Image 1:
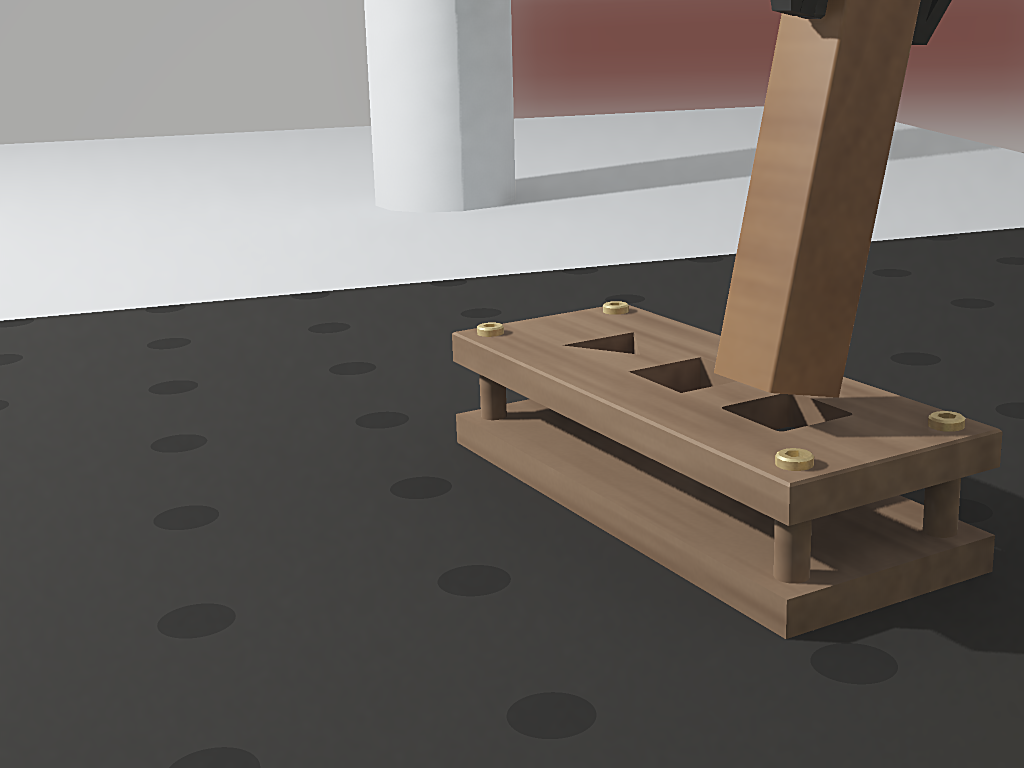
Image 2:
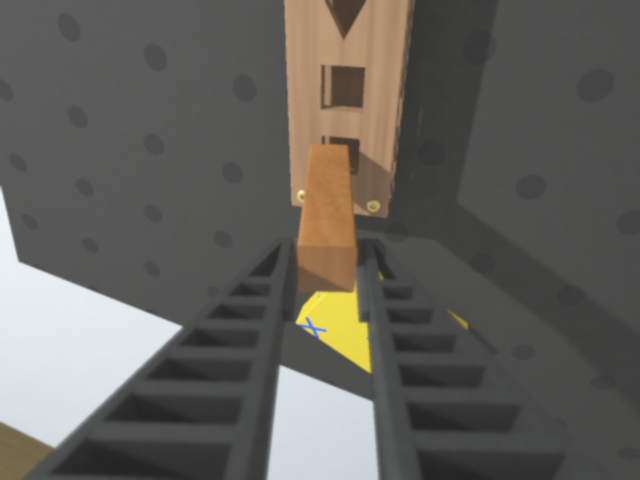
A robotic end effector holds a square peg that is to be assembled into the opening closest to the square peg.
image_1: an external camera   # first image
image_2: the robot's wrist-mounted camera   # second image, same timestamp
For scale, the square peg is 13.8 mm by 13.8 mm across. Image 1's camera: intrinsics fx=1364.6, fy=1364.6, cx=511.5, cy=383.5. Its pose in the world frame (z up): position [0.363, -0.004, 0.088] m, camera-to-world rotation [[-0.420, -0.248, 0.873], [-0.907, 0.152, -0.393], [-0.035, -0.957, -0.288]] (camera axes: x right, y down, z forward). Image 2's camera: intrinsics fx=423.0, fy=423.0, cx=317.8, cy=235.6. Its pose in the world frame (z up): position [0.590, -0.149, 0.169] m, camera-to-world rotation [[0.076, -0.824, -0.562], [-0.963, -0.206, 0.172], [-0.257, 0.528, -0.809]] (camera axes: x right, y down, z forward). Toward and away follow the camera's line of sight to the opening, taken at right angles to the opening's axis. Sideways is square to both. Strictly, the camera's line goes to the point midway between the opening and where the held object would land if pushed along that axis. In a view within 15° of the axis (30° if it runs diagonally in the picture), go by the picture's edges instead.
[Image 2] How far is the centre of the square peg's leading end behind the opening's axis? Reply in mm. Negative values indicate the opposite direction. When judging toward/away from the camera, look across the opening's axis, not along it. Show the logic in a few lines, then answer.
Image 2: tip at [329, 162], opening at [339, 155]
Image 1: tip at [775, 384], opening at [786, 410]
Let g be the gap along the axis, d the offset away from image 2's camera, and s the offset to the right in image 2
s ≈ -2.2 mm
In image 2 it looks 4.1 mm out along the axis: 0.43 g + 0.91 d + 0.01 s = 4.1
In image 1 it looks 3.9 mm out along the axis: 0.95 g - 0.3 d + 0.07 s = 3.9
Solving: g = 5.0 mm, d = 2.2 mm
Final answer: 2.2
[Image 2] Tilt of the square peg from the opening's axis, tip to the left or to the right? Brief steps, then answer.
Tip at [329, 162]
50 mm back along its center line: [327, 235]
If it were straight, that would be at [285, 233]
The difference has a component of 36.7 px to the right
At about 3.7 px/mm, that's 36.7 / 3.7 = 9.9 mm
Its back end leans asin(9.9 / 50) = 11° that way, so its tip points to the left
Final answer: left
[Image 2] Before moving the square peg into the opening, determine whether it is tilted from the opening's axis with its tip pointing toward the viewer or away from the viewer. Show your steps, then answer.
Tip at [329, 162]
50 mm back along its center line: [327, 235]
If it were straight, that would be at [285, 233]
The difference has a component of 17.1 px toward the viewer
At about 2.97 px/mm, that's 17.1 / 2.97 = 5.8 mm
Its back end leans asin(5.8 / 50) = 7° that way, so its tip points away from the viewer
Final answer: away
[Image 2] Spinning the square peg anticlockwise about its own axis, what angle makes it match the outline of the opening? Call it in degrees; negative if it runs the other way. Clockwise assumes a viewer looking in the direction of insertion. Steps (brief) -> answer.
Across its tip, its midline runs from [310, 162] to [347, 162]
Matched to the opening, that would run from [310, 162] to [347, 162]
So it's rolled about 0°
Final answer: 0
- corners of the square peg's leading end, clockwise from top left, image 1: [711, 372], [780, 377], [841, 397], [770, 393]
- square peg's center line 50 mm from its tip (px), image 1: [842, 47]
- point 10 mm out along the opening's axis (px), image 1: [787, 347]
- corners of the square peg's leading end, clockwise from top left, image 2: [310, 144], [348, 144], [346, 179], [310, 179]
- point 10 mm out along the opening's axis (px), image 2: [333, 166]
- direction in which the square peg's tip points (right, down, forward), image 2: [0.03, -0.54, 0.84]
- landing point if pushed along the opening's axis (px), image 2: [332, 157]
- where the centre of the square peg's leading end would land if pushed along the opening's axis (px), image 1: [775, 416]
